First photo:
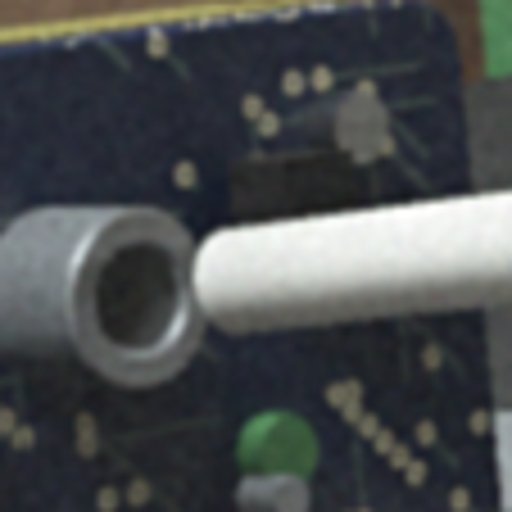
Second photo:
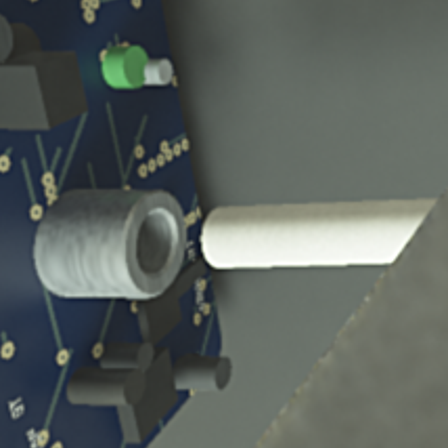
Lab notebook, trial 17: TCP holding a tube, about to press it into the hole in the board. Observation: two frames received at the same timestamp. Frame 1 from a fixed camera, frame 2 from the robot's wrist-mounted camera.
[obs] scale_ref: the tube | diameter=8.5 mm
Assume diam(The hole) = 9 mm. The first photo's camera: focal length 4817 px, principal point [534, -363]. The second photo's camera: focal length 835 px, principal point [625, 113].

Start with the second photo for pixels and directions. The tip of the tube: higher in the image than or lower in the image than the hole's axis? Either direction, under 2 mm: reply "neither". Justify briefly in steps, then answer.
Tip at [221, 236], hole at [157, 243]
Gap along the axis ≈ 10.4 mm
Pushed straight in, it lands at [150, 235]
Its miss has a component of 7.1 px up in the image
Scale that way ≈ 7.07 px/mm
Offset = 7.1 / 7.07 = 1.0 mm
Final answer: neither

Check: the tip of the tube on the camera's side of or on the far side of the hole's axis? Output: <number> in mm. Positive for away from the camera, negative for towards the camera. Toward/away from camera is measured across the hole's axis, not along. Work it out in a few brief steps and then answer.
The second photo: tip at [221, 236], hole at [157, 243]
The first photo: tip at [233, 282], hole at [141, 298]
Let g be the gap along the axis, d the offset away from the second photo's camera, and s the offset downward in the second photo
s ≈ -1.0 mm
In the second photo it looks 7.9 mm out along the axis: 0.85 g + 0.52 d = 7.9
In the first photo it looks -1.4 mm across the axis (down is positive): 0.95 d - 0.32 s = -1.4
Solving: g = 10.4 mm, d = -1.8 mm
Final answer: -1.8

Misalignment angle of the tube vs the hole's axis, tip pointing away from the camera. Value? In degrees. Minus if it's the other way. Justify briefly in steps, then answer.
Tip at [221, 236]
20 mm back along its center line: [353, 232]
If it were straight, that would be at [359, 238]
The difference has a component of 5.5 px towards the camera
At about 2.59 px/mm, that's 5.5 / 2.59 = 2.1 mm
Its tail end leans asin(2.1 / 20) = 6° that way, so its tip points away from the camera
Final answer: +6

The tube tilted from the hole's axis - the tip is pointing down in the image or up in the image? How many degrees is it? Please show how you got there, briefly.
Tip at [221, 236]
20 mm back along its center line: [353, 232]
If it were straight, that would be at [359, 238]
The difference has a component of 5.8 px up in the image
At about 7.24 px/mm, that's 5.8 / 7.24 = 0.8 mm
Its tail end leans asin(0.8 / 20) = 2° that way, so its tip points down in the image
Final answer: down, 2 degrees
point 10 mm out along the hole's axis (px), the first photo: [215, 299]
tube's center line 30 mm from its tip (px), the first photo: [490, 250]
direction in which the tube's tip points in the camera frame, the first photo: [-0.72, 0.17, 0.67]
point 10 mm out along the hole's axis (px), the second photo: [224, 243]
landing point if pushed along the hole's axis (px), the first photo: [156, 281]

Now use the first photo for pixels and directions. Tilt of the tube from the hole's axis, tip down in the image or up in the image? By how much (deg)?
down, 5 degrees

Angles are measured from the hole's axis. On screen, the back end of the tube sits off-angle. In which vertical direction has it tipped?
Up

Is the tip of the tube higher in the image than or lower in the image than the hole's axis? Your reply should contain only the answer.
higher

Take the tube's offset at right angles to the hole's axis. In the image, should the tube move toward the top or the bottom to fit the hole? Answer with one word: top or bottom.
bottom
